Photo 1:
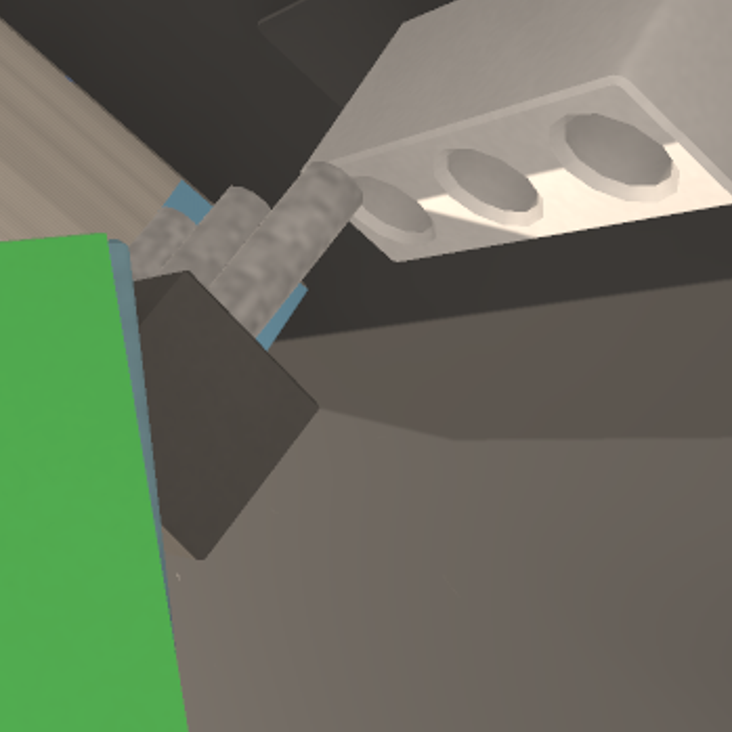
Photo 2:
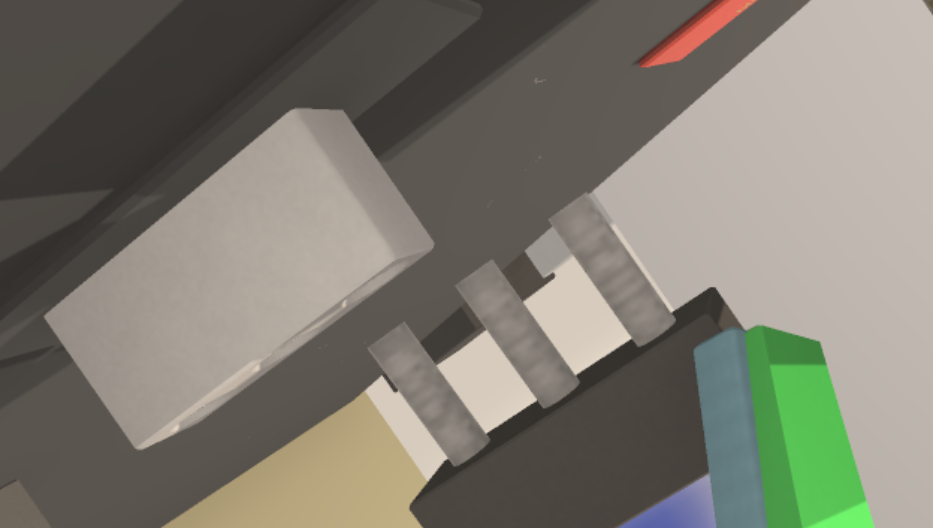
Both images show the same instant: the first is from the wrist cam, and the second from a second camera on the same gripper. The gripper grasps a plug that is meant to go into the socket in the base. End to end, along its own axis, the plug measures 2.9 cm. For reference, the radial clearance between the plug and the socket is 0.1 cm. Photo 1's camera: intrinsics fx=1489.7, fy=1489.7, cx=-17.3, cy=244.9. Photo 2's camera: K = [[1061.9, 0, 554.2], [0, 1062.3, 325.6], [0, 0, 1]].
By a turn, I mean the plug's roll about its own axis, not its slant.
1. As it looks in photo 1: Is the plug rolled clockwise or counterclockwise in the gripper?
clockwise
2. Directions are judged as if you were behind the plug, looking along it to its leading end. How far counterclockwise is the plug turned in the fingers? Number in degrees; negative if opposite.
-30
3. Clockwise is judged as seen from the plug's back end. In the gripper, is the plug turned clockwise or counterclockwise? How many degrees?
clockwise, 30 degrees
